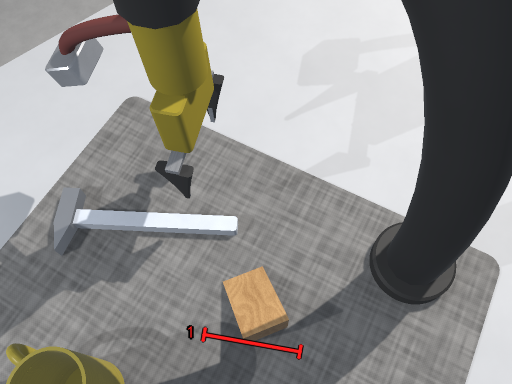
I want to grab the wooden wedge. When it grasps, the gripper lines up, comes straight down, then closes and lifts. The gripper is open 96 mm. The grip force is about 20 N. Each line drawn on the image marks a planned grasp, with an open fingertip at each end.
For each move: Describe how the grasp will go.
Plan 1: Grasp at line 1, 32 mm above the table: It slips out as the fingers close.
